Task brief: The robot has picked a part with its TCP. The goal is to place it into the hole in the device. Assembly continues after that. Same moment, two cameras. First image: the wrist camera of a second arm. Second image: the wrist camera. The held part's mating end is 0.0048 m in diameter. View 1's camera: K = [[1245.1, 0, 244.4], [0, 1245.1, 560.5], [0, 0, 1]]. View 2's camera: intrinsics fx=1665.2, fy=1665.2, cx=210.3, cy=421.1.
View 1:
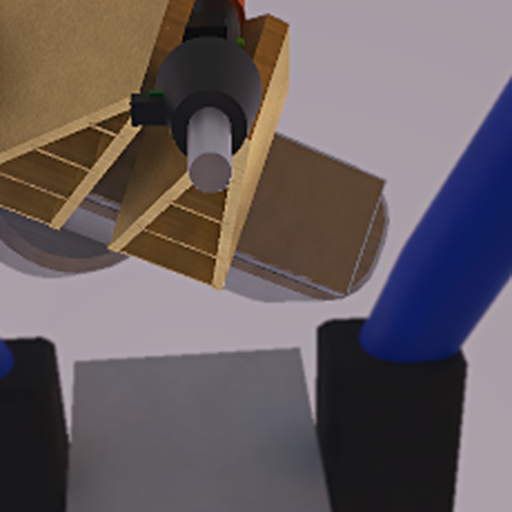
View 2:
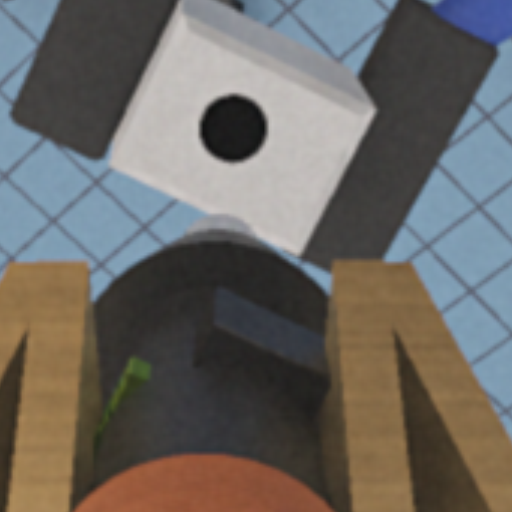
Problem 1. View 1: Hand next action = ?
Swing the part's rear end 2° left, pivoting on its tip. Shift the part 3 mm left. Then push it straight in.
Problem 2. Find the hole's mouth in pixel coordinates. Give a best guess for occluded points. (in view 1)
[205, 412]
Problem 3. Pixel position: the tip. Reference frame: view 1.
[210, 172]
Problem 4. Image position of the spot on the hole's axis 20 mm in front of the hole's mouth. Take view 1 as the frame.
[194, 287]
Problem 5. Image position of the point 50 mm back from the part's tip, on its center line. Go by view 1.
[206, 11]
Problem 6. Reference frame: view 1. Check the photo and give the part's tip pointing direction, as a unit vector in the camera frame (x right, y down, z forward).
[0.03, 0.67, -0.74]
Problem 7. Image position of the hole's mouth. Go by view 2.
[233, 128]
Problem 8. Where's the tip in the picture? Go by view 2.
[220, 253]
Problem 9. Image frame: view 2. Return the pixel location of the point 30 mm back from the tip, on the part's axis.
[211, 443]
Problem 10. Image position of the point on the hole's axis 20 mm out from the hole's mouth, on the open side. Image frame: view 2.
[243, 184]
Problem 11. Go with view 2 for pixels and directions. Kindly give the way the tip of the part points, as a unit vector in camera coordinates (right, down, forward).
[0.02, -0.35, 0.94]
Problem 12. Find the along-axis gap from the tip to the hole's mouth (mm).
43 mm
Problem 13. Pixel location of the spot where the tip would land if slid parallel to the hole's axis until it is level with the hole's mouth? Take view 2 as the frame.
[205, 112]
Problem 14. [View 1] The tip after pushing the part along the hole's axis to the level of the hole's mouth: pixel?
[237, 409]
